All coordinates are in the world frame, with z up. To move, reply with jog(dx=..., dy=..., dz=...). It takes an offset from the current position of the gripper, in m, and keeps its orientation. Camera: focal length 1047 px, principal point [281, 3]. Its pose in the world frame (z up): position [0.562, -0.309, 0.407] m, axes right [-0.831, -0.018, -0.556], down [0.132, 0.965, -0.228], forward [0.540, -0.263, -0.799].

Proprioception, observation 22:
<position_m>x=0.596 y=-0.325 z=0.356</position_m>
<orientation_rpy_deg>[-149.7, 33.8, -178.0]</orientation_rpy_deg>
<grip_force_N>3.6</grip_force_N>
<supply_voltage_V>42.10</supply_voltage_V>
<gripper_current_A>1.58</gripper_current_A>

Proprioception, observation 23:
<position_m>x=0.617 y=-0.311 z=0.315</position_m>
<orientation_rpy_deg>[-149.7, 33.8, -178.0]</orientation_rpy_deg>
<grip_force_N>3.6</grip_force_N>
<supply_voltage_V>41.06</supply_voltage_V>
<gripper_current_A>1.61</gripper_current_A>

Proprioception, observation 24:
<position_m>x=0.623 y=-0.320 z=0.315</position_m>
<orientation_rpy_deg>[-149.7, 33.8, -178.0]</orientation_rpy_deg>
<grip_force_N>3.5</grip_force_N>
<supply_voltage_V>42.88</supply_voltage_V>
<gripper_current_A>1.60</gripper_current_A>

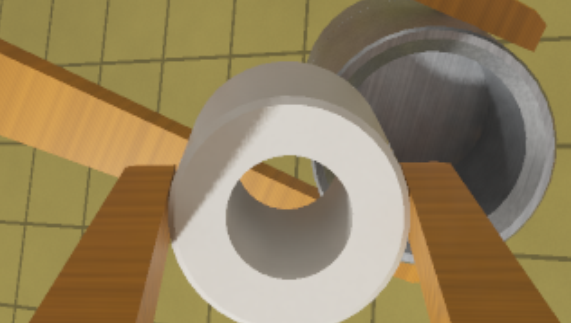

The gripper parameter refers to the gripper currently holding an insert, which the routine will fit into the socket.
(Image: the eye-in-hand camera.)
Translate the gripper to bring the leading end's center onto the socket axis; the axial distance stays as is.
jog(dx=-0.015, dy=0.000, dz=-0.011)
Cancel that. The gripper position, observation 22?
x=0.596 y=-0.325 z=0.356
